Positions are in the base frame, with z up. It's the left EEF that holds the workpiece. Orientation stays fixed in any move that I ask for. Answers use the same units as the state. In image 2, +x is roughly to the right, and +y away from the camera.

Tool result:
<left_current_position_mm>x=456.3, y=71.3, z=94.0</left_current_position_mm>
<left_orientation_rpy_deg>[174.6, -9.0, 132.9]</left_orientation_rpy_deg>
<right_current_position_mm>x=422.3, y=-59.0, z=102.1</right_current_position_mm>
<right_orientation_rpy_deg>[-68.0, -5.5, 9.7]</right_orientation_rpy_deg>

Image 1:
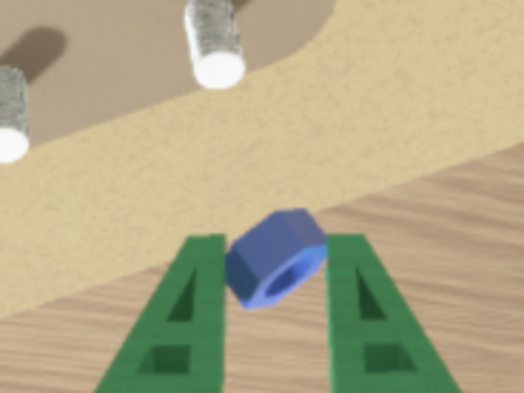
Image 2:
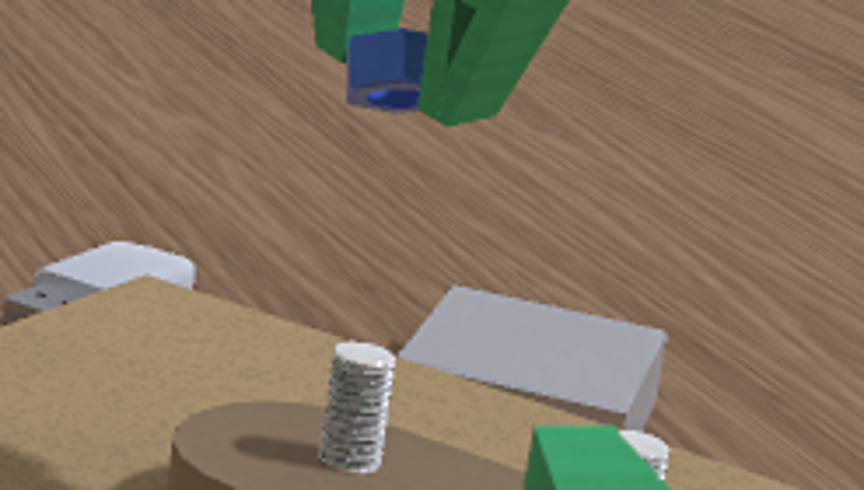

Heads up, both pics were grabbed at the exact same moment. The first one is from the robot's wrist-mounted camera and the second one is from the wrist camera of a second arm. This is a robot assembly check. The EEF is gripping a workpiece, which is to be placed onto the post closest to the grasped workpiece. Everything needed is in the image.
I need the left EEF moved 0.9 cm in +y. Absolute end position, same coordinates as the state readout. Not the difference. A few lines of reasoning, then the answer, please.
Now at x=456.3, y=71.3, z=94.0
Move by x=0.0, y=9.0, z=0.0
x: 456.3 + 0.0 = 456.3
y: 71.3 + 9.0 = 80.3
z: 94.0 + 0.0 = 94.0
Answer: x=456.3, y=80.3, z=94.0

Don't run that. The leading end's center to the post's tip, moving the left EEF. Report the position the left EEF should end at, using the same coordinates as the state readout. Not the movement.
x=456.0, y=69.7, z=69.6
